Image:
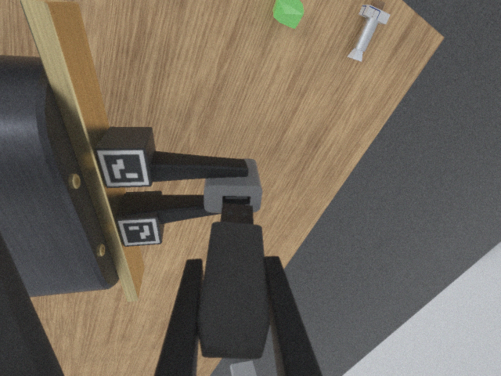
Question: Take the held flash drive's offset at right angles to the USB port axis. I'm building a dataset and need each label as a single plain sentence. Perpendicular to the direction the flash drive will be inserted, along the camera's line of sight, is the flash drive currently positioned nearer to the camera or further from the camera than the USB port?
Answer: It is positioned nearer to the camera.

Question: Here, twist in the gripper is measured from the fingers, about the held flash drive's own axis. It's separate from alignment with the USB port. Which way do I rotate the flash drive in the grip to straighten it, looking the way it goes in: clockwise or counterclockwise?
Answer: counterclockwise

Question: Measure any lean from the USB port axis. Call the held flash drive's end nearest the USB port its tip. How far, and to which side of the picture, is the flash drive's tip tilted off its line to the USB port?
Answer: 3.7° to the right
